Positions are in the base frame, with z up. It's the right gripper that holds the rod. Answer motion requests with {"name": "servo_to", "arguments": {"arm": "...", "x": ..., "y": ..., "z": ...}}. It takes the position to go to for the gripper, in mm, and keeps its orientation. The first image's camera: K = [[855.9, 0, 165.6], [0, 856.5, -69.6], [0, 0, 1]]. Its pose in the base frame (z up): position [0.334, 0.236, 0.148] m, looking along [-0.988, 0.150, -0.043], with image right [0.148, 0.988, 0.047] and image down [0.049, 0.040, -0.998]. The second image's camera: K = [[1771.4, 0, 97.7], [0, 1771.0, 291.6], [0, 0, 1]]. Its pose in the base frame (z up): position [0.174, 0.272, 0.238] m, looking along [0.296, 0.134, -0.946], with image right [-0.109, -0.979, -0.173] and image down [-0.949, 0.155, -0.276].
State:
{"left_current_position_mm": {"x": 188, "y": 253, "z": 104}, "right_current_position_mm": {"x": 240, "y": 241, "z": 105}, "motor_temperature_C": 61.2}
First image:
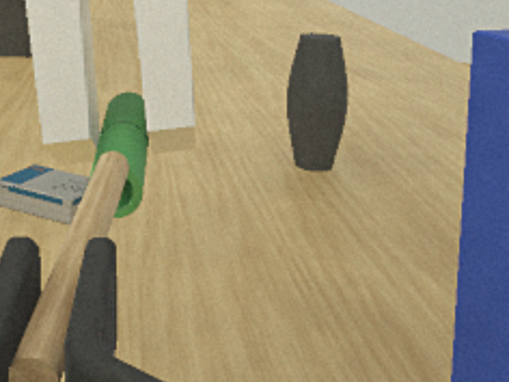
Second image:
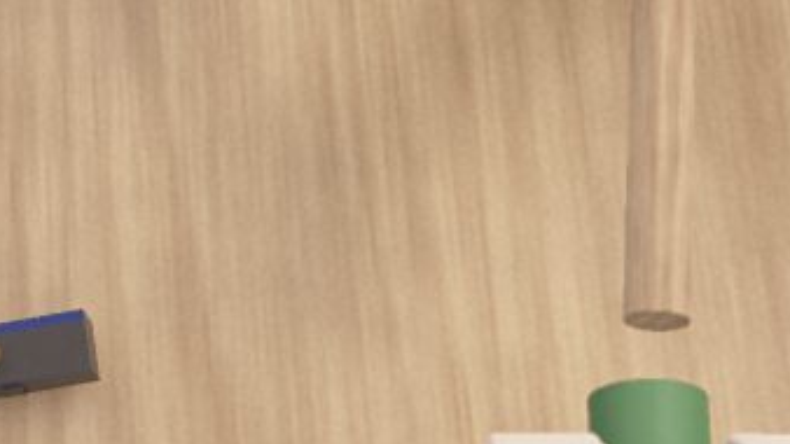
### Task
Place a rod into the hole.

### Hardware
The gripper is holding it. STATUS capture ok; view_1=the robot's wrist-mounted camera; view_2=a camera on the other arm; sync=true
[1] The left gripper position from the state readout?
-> {"x": 188, "y": 253, "z": 104}
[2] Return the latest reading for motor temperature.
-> 61.2 C
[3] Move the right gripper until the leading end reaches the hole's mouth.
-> {"name": "servo_to", "arguments": {"arm": "right", "x": 235, "y": 242, "z": 99}}
